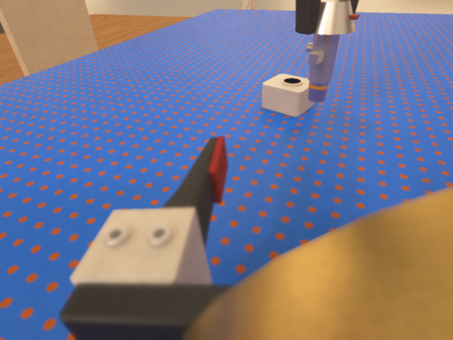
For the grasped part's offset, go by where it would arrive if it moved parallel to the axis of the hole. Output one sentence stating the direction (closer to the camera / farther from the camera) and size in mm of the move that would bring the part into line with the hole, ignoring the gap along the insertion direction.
Move it 29 mm farther from the camera.
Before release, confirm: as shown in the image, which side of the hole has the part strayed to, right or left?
Right
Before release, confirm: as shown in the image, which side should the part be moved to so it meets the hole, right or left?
Left
